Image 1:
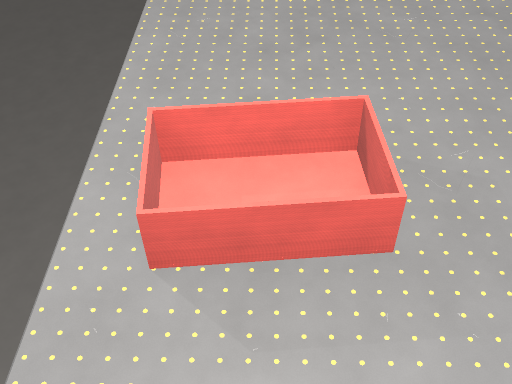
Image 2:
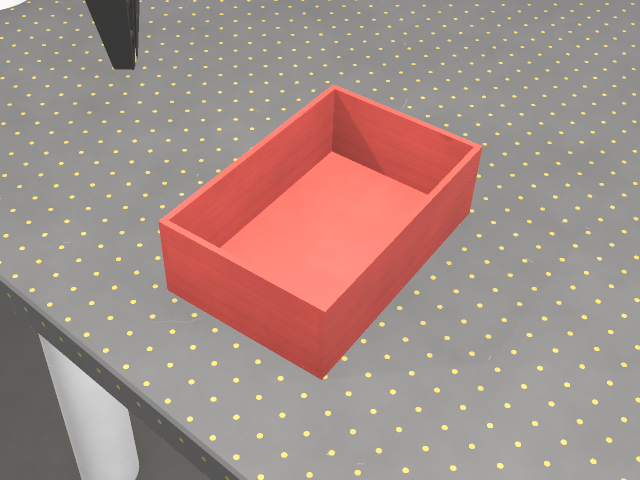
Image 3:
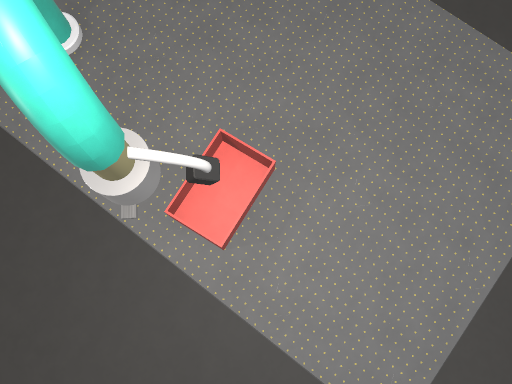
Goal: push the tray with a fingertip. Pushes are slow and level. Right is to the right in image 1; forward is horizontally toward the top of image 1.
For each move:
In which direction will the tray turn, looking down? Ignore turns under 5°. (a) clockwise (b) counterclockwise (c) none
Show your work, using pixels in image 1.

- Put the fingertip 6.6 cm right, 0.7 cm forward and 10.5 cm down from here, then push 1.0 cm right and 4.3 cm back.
Center of mass: [265, 184]
Path: [242, 100] to [253, 132]
The line of the push goes through the center of mass.
That leaves almost no lever to turn it.
Answer: c
